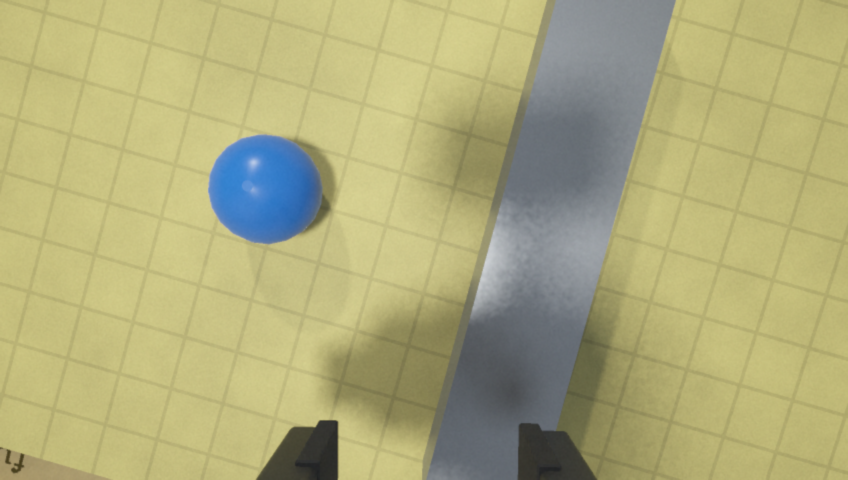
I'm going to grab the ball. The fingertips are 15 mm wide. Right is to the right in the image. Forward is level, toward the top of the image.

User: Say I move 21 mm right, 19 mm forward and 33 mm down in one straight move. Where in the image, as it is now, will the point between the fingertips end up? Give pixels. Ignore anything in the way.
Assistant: [486, 358]

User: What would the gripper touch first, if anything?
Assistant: The solid steel bar
